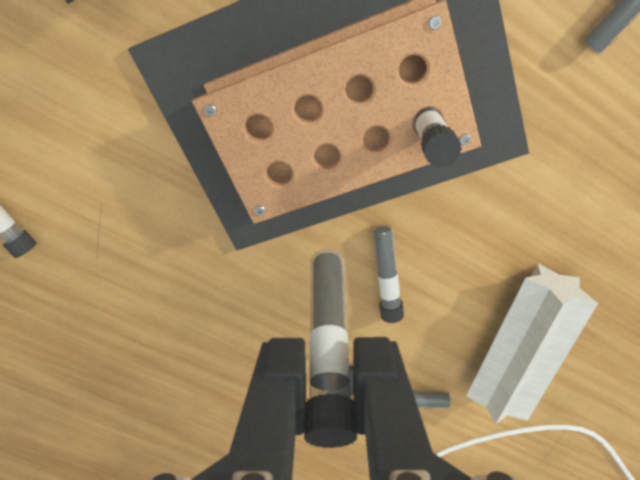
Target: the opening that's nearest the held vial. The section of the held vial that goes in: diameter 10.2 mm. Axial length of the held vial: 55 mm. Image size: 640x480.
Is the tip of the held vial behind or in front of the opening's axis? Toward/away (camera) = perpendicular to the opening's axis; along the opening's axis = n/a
behind
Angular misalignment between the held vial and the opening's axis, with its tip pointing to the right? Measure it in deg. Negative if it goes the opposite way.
0
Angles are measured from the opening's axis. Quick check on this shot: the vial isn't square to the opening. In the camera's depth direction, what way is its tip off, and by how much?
Toward the camera, 18°
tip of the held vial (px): (327, 258)
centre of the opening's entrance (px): (326, 157)
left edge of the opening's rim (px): (313, 157)
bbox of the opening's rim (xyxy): [313, 145, 340, 170]
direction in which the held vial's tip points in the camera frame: [-0.01, -0.75, 0.66]
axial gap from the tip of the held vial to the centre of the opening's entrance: 67 mm
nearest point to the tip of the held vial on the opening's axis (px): (327, 241)
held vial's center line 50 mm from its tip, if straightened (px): (328, 377)
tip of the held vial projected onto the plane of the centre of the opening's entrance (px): (326, 171)
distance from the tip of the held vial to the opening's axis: 6 mm
